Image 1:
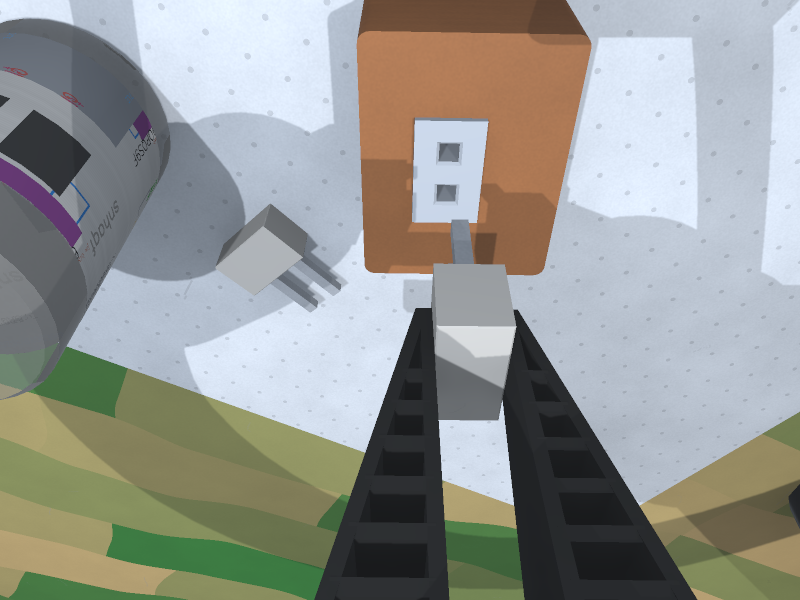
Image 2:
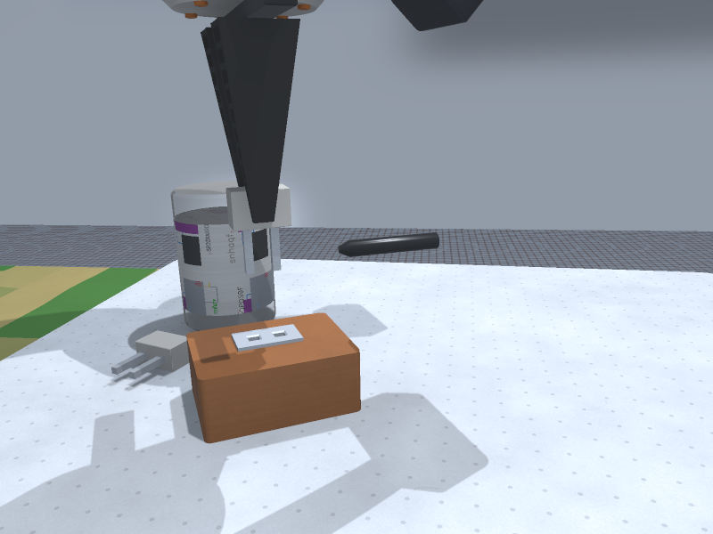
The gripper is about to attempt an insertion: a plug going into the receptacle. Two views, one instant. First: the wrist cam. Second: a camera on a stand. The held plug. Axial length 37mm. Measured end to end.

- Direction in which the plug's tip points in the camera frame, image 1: [0.00, -0.67, 0.74]
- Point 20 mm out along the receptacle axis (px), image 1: (451, 219)

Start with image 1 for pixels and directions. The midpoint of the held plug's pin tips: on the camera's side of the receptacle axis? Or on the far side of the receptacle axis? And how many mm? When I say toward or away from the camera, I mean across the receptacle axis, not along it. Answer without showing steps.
0 mm
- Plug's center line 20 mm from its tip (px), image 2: (260, 227)
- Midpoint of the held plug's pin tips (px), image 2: (263, 271)
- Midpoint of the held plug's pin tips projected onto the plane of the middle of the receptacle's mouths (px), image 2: (267, 336)
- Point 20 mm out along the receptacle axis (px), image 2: (264, 294)

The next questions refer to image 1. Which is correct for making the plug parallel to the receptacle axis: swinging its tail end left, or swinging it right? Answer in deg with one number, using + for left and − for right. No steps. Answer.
0.1
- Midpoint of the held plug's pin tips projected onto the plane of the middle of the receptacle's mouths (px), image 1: (450, 174)
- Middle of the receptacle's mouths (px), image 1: (447, 175)
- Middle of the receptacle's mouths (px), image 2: (266, 335)
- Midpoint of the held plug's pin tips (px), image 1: (457, 248)
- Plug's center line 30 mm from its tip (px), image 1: (467, 347)

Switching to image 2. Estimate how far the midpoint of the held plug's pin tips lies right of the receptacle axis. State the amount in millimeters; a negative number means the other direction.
0
